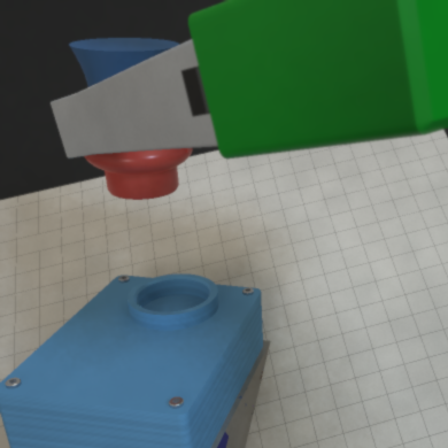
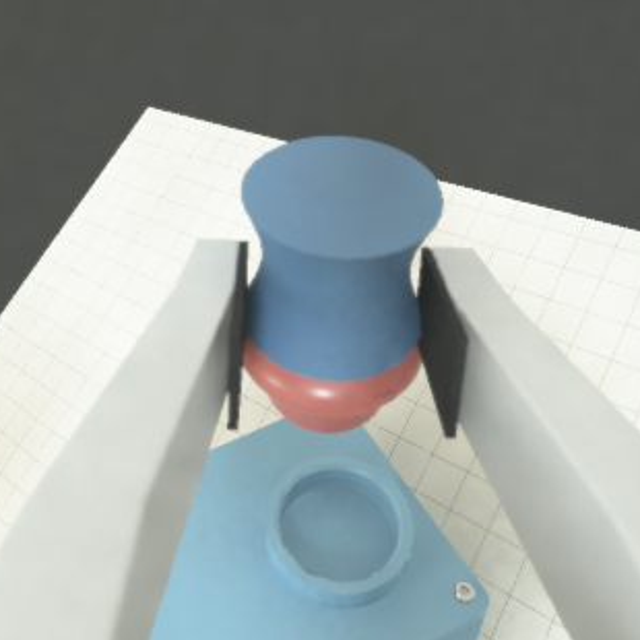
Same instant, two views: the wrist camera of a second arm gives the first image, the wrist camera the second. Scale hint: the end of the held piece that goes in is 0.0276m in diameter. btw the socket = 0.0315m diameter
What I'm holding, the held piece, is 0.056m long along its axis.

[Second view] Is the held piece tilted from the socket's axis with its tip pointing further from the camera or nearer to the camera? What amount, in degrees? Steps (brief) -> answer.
If it were straight, the held piece would be seen about 40° from end-on
It's seen about 40° from end-on
Its rear end leans 40 - 40 = 0°
=> 0°
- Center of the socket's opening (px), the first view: (173, 293)
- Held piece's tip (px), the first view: (144, 188)
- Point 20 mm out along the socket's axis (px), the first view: (168, 252)
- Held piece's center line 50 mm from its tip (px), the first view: (127, 59)
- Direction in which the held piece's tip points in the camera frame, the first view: [-0.04, 0.89, 0.45]
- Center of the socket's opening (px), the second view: (339, 519)
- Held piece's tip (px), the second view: (325, 385)
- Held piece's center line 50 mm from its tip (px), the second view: (339, 214)
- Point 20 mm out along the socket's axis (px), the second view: (344, 474)
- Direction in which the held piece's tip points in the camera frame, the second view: [-0.01, 0.81, 0.58]
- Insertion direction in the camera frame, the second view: [-0.01, 0.81, 0.58]
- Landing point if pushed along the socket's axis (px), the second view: (315, 508)
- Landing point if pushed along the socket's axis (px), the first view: (157, 296)
